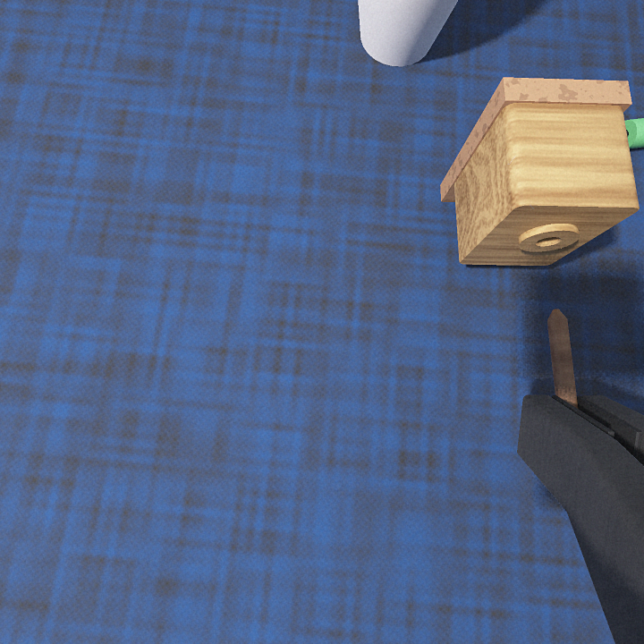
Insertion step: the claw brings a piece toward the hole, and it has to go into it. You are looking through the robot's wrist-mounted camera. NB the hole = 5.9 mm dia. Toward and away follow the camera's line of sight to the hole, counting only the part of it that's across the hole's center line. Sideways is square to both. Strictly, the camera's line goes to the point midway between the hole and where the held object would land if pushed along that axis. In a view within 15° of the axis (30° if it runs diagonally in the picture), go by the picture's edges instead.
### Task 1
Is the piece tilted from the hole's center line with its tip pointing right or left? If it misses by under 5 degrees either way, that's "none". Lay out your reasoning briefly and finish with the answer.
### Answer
Tip at (555, 309)
20 mm back along its center line: (564, 379)
If it were straight, that would be at (564, 379)
The difference has a component of 0.0 px right
At about 4.14 px/mm, that's 0.0 / 4.14 = 0.0 mm
Its rear end leans asin(0.0 / 20) = 0° that way
So: none
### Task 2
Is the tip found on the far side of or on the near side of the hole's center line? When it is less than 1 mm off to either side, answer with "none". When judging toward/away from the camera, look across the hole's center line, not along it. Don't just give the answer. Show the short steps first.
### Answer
Tip at (555, 309), hole at (548, 241)
Gap along the axis ≈ 19.8 mm
Pushed straight in, it lands at (548, 245)
Its miss has a component of 3.2 px to the far side
Scale that way ≈ 1.17 px/mm
Offset = 3.2 / 1.17 = 2.7 mm
So: far side
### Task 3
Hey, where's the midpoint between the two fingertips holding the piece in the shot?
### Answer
(561, 425)
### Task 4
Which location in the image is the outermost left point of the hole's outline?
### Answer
(537, 243)
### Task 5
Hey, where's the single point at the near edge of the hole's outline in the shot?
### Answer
(547, 238)
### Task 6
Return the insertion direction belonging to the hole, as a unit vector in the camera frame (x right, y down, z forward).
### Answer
[0.01, -0.98, 0.22]
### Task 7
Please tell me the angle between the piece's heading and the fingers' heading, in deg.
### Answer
67 degrees
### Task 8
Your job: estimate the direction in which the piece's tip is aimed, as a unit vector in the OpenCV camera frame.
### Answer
[0.01, -0.98, 0.22]
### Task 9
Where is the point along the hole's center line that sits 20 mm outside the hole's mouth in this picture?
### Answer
(556, 308)
